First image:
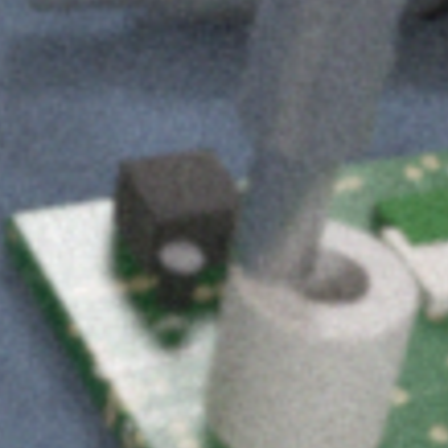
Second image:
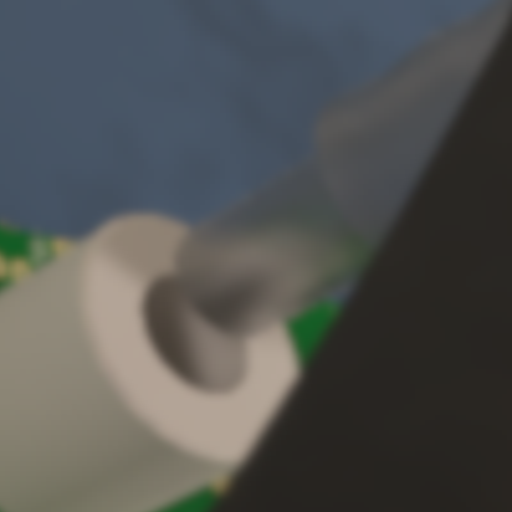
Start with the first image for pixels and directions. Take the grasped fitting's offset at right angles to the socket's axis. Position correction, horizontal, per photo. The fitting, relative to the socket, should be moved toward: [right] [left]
Right
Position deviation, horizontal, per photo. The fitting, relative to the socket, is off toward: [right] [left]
Left
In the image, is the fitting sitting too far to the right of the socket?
No
